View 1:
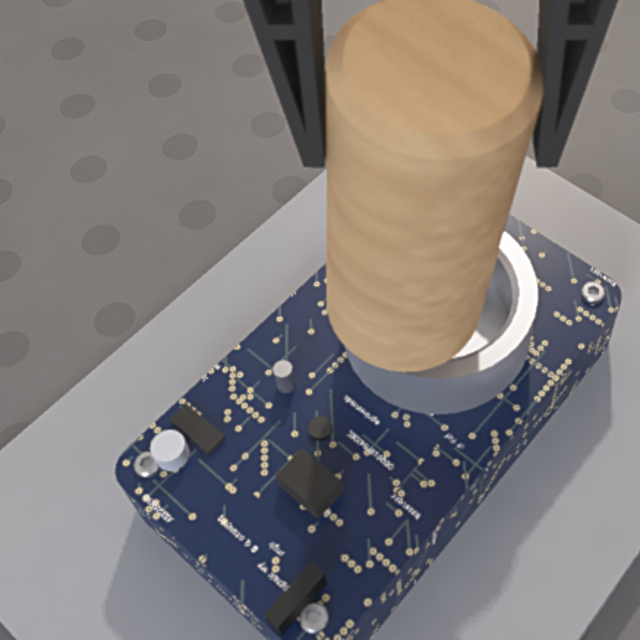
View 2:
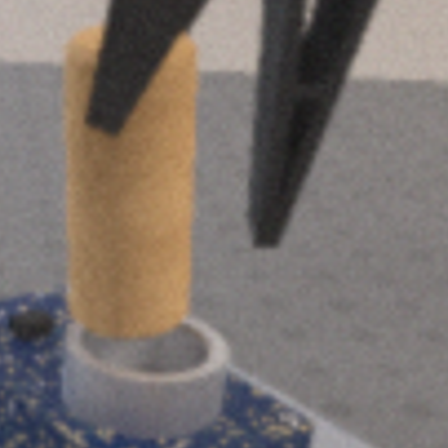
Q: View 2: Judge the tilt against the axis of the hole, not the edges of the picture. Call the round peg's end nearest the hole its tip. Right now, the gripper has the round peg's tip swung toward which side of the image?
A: Right
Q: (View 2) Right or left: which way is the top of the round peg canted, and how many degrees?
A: Left, 4 degrees
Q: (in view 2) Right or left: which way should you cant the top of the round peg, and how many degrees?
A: Right, 4 degrees
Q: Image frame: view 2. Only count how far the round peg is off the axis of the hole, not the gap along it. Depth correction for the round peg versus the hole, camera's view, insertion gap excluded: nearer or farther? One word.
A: nearer
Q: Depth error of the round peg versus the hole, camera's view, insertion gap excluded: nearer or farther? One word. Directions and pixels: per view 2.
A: farther
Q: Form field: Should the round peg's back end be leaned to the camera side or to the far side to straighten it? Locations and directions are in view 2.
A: The back end should be leaned 4° to the far side.
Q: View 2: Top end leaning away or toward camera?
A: toward
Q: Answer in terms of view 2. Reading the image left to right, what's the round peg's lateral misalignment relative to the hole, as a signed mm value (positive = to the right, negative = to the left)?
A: -5 mm
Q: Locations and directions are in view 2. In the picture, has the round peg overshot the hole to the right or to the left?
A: It has overshot to the left.
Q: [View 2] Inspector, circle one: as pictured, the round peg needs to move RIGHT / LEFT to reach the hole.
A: Right
